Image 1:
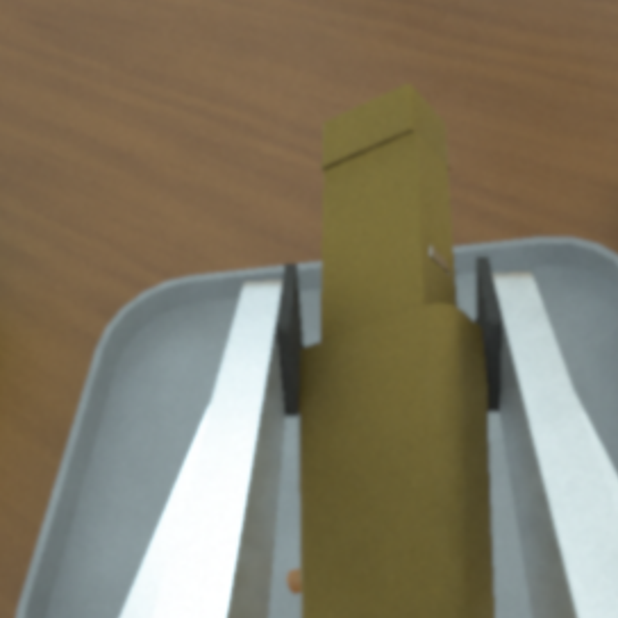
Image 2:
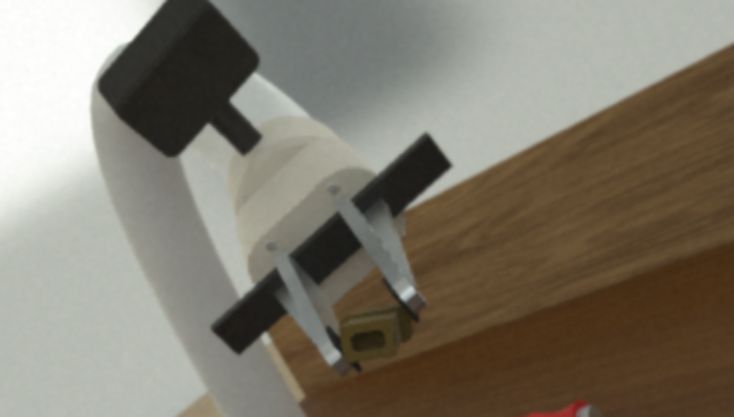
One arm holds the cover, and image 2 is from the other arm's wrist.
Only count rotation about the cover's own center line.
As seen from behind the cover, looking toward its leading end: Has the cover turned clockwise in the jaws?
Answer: no

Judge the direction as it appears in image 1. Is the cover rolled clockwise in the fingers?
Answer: no
